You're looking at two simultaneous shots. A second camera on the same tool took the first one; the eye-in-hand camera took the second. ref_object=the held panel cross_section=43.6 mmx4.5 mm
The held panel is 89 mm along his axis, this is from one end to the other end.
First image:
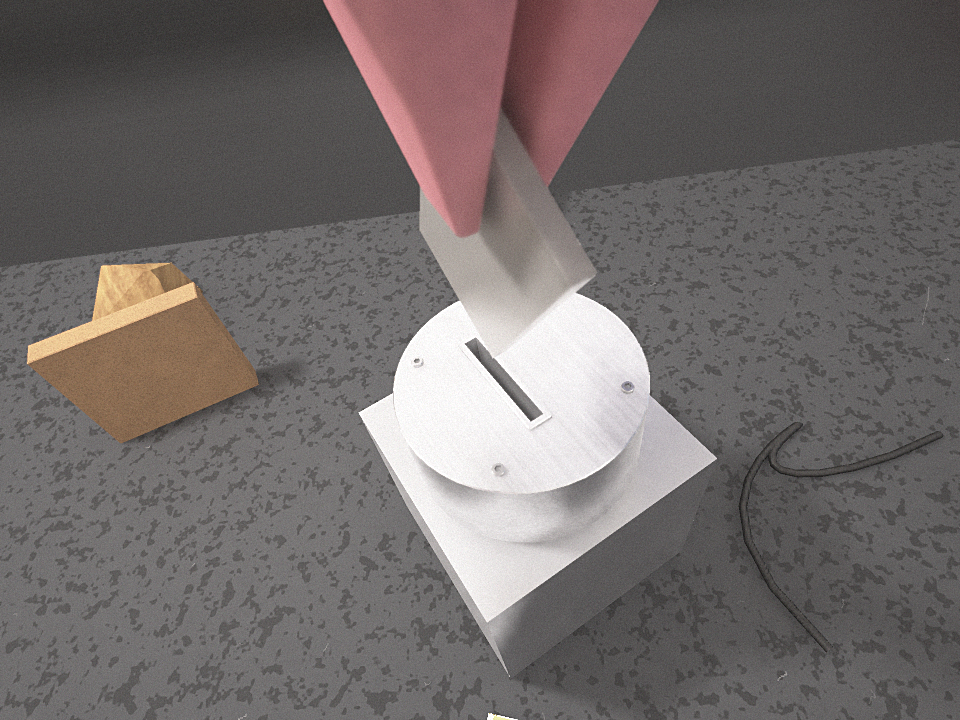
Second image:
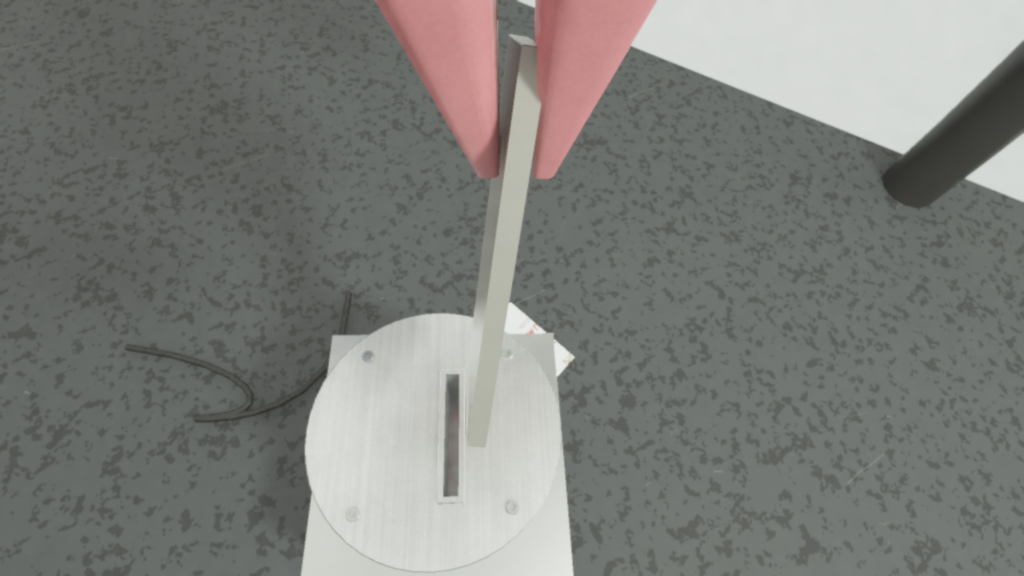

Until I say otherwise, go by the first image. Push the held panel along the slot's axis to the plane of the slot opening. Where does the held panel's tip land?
(483, 391)

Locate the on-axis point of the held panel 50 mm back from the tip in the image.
(480, 236)

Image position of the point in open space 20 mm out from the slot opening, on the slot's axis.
(496, 341)

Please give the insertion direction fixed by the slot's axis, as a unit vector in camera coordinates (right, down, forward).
[0.12, 0.62, 0.78]

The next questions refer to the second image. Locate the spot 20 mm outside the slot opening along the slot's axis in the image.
(449, 420)

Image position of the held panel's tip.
(476, 388)

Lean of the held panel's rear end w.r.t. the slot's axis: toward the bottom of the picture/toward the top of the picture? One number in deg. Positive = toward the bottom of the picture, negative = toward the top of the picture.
-34

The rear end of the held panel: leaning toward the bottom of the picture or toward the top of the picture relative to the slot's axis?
Up

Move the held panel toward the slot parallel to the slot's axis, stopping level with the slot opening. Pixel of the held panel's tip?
(476, 426)

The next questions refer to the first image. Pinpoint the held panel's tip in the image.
(462, 290)

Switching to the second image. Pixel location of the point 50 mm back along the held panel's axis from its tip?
(499, 223)

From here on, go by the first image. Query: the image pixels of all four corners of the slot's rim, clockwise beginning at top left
(464, 343), (476, 337), (543, 413), (530, 421)

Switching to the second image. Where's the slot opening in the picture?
(451, 431)

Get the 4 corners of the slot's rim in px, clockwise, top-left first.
(445, 374), (459, 373), (458, 496), (442, 497)

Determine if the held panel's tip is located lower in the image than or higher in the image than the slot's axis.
Higher

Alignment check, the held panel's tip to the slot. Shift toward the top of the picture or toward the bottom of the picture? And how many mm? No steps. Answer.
Down, 2.0 mm

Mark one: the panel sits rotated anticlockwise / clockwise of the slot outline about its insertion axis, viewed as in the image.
clockwise

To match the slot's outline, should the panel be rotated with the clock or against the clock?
against

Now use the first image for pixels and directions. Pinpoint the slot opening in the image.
(501, 376)

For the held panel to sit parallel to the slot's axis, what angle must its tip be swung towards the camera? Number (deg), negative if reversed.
34

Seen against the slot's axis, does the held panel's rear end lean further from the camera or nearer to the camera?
Nearer

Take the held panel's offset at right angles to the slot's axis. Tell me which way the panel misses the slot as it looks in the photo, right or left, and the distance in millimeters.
Left, 7.5 millimeters

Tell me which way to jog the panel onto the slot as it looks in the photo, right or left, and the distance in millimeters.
Right, 7.5 millimeters
